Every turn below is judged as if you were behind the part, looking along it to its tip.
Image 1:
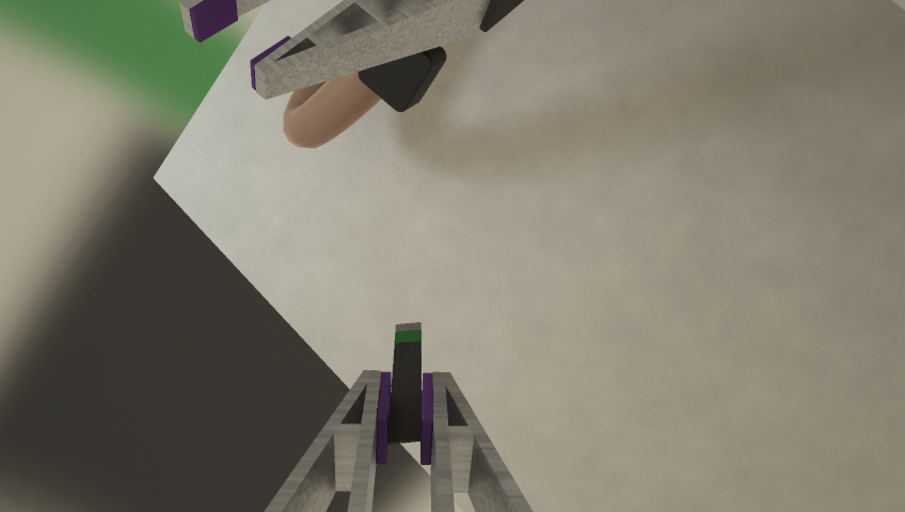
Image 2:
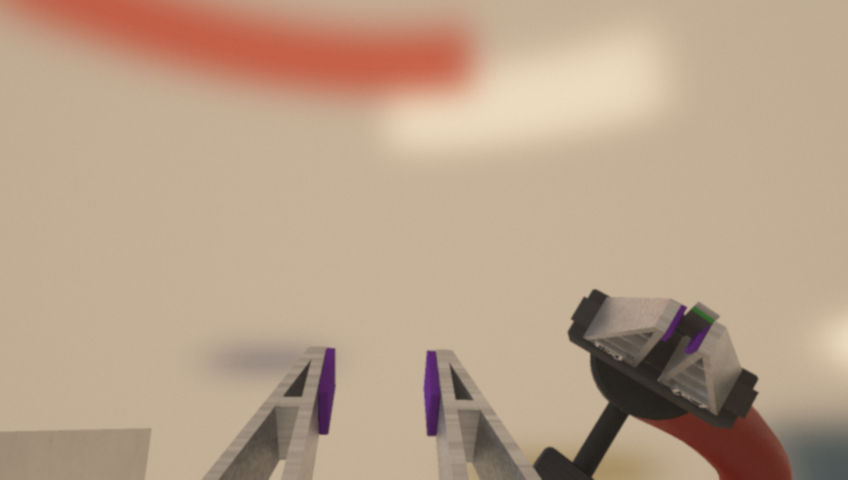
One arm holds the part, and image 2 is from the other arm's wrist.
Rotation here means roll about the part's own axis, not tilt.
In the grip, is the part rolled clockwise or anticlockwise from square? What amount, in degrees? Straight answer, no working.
anticlockwise, 9 degrees
